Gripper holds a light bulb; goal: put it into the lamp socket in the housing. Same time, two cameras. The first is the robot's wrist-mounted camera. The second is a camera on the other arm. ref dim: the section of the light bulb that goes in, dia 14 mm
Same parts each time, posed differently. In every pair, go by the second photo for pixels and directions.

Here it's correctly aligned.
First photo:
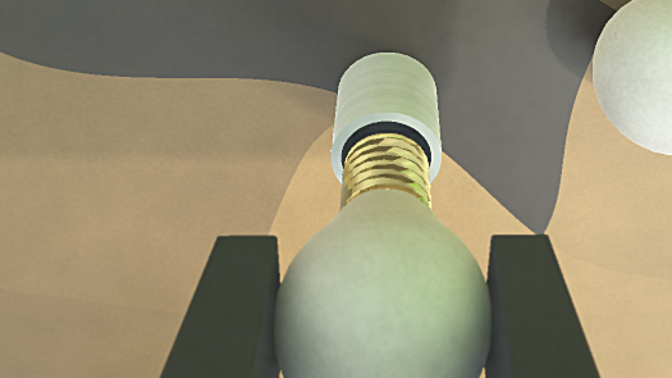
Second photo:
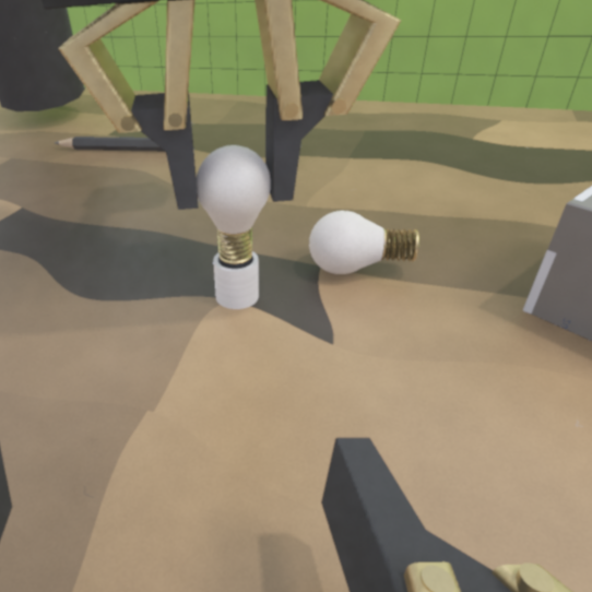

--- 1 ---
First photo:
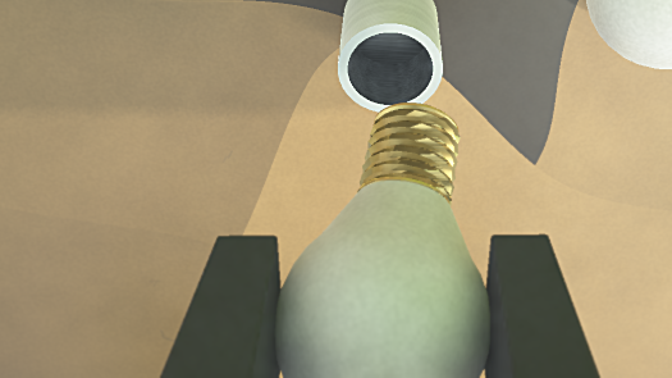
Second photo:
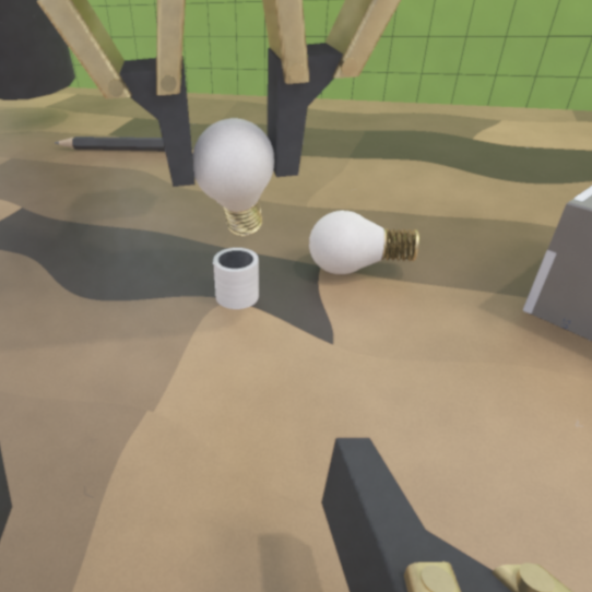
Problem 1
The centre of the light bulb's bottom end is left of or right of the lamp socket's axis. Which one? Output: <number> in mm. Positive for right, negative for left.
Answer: 4.1
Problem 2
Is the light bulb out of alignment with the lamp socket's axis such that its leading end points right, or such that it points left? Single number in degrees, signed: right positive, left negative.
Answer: 7
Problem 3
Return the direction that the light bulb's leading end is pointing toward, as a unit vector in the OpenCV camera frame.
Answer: [0.20, 0.54, 0.82]
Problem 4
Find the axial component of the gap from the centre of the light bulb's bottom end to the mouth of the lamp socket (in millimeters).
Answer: 16.4 mm

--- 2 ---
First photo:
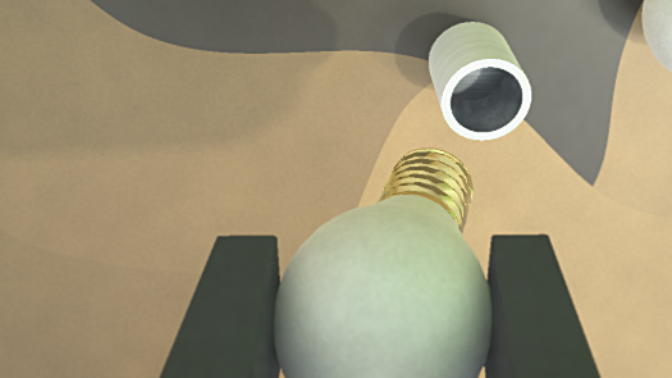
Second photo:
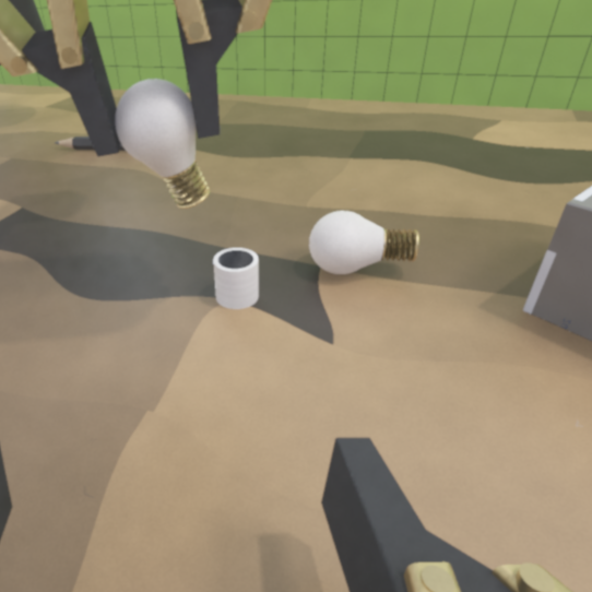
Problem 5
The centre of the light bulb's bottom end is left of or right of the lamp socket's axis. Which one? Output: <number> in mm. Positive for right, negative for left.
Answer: -15.0
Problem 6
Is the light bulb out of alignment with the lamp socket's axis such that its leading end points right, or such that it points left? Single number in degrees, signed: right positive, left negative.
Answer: 20
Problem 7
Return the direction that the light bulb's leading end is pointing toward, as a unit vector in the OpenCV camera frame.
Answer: [0.40, 0.73, 0.55]
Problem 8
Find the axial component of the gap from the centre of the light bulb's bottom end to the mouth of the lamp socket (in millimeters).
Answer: 27.9 mm

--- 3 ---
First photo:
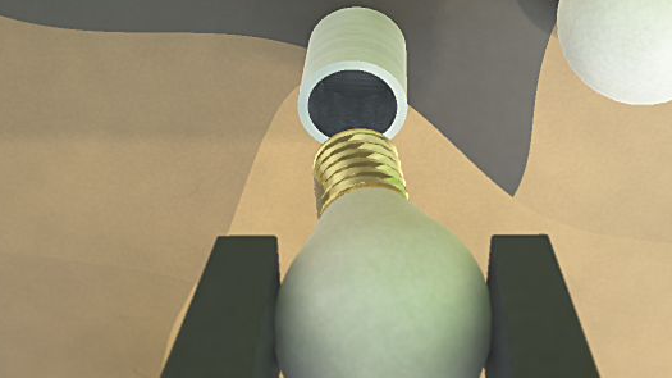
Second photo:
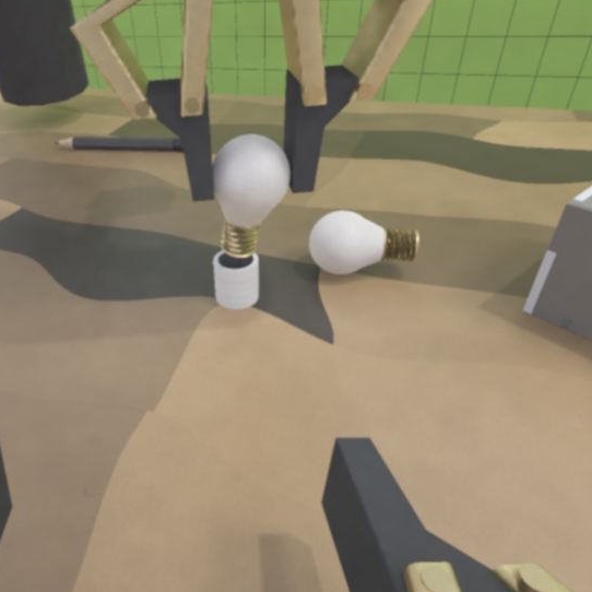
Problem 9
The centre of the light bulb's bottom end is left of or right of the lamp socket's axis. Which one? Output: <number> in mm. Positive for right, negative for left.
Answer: 1.1
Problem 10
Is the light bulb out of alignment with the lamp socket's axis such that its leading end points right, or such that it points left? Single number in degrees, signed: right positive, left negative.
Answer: -10
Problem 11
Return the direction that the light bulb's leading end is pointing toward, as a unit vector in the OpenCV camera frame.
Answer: [-0.10, 0.77, 0.63]
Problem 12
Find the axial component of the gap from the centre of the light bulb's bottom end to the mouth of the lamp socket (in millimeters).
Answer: 7.8 mm

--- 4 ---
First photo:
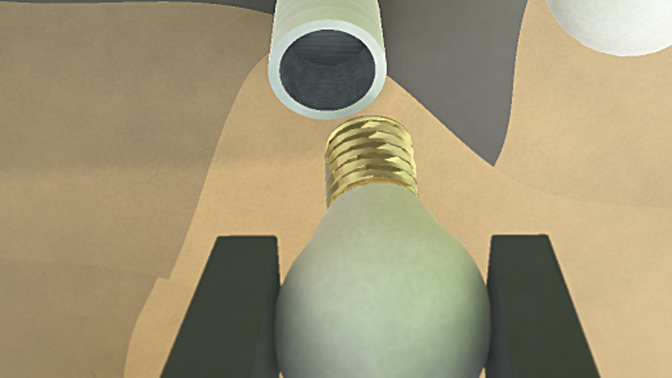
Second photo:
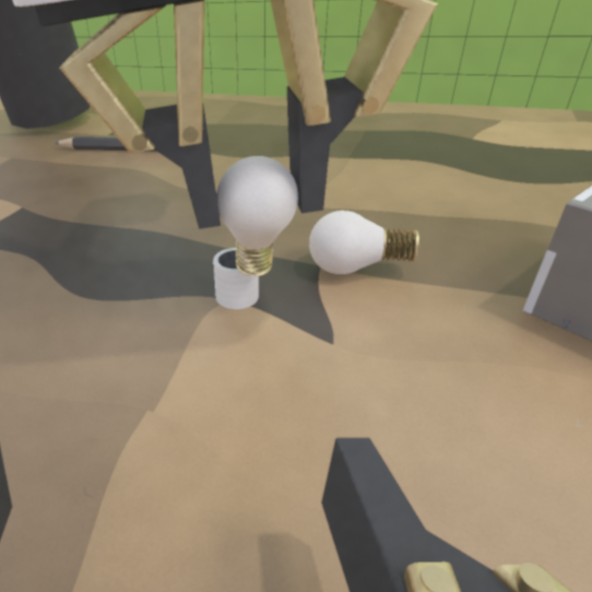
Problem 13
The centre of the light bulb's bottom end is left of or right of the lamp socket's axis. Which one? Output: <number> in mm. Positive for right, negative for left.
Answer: 7.2
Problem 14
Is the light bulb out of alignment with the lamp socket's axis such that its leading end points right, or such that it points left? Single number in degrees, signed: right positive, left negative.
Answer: -2
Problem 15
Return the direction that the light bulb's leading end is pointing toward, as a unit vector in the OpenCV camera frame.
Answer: [0.04, 0.69, 0.73]
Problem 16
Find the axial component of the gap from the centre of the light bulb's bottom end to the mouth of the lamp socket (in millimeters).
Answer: 3.8 mm
